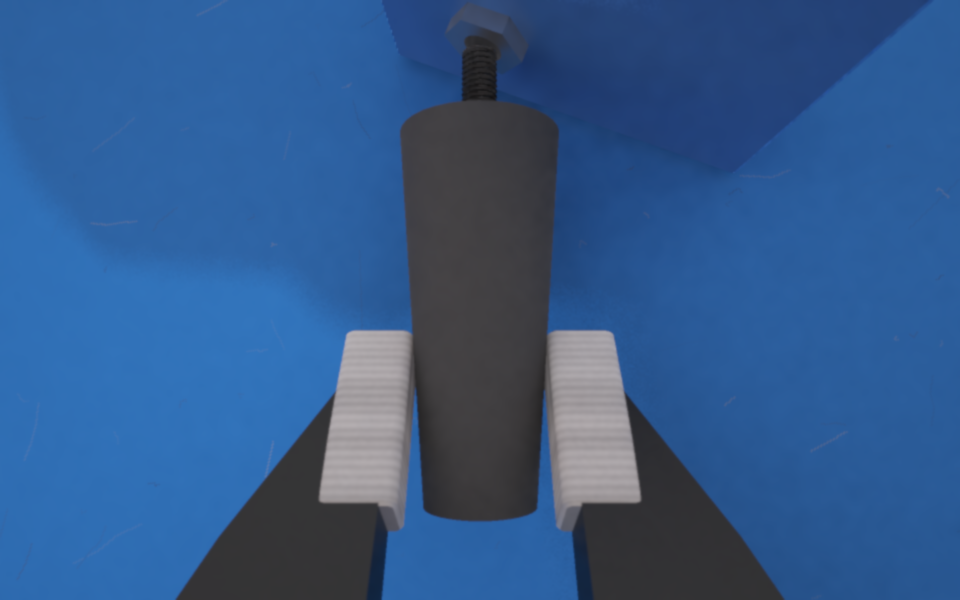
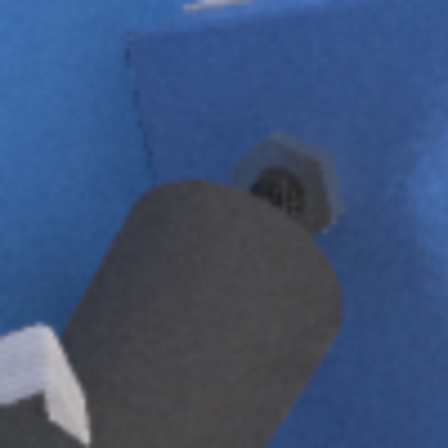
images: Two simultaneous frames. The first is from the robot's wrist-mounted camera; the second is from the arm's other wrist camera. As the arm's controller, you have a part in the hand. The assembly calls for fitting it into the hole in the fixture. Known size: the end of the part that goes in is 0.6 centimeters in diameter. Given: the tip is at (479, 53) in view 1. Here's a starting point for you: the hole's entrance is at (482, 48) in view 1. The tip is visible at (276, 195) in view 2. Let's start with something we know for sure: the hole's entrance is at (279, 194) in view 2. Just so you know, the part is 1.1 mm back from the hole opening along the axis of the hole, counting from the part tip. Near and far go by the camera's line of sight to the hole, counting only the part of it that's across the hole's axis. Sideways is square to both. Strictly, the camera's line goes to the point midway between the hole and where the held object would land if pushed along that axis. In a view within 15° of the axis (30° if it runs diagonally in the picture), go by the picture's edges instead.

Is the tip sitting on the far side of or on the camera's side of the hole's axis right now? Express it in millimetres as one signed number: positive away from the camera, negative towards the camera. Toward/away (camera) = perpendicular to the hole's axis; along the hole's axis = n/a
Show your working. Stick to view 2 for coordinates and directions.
View 2: tip at (276, 195), hole at (279, 194)
View 1: tip at (479, 53), hole at (482, 48)
Let g be the gap along the axis, d the offset away from view 2's camera, and s the offset downward in view 2
s ≈ -0.1 mm
In view 2 it looks 0.4 mm out along the axis: 0.53 g + 0.85 d = 0.4
In view 1 it looks 0.9 mm out along the axis: 0.88 g + 0.38 d - 0.27 s = 0.9
Solving: g = 1.1 mm, d = -0.2 mm
Final answer: -0.2
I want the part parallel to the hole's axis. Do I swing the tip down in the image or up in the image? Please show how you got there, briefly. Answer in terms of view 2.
Tip at (276, 195)
30 mm back along its center line: (172, 371)
If it were straight, that would be at (141, 271)
The difference has a component of 103.0 px down in the image
At about 10.07 px/mm, that's 103.0 / 10.07 = 10.2 mm
Its tail end leans asin(10.2 / 30) = 20° that way, so its tip points up in the image
Final answer: Down
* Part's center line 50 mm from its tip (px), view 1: (480, 353)
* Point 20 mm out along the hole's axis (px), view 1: (437, 155)
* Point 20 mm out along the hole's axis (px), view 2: (194, 242)
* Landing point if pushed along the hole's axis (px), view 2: (280, 193)
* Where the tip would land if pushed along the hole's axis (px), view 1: (481, 47)
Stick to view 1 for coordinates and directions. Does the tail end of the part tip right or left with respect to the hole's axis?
Right
